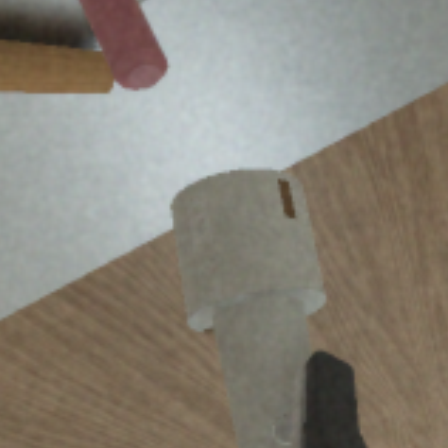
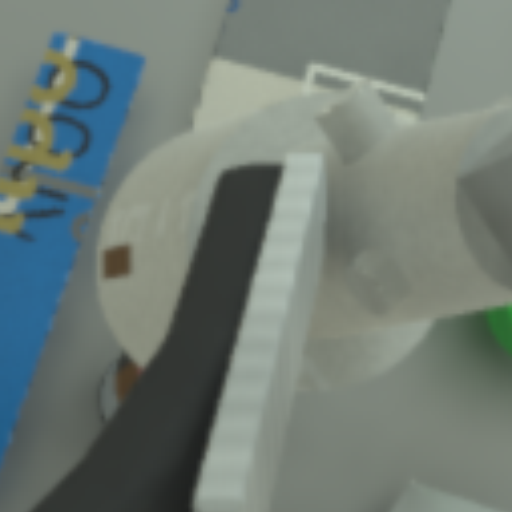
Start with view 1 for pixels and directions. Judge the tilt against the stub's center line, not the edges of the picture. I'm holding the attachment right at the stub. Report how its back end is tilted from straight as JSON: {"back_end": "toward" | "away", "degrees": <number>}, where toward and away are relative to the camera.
{"back_end": "away", "degrees": 8.2}
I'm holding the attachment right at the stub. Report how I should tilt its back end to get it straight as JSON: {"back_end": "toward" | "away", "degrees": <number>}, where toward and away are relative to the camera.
{"back_end": "toward", "degrees": 8.2}
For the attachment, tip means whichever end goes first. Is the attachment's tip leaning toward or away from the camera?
It's leaning toward the camera.
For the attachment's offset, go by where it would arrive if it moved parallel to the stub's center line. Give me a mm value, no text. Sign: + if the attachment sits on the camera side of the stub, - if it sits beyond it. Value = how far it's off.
-1.5
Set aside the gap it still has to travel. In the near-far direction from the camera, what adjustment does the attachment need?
Move it nearer the camera.
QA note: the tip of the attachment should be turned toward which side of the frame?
Left
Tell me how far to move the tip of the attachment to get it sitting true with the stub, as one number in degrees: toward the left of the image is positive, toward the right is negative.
14.7°
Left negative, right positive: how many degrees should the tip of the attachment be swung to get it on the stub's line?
-14.7°
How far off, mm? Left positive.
-5.2 mm
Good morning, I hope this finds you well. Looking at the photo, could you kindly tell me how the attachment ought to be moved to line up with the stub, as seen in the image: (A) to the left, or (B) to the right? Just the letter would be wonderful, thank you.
A
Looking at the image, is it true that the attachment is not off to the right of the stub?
No
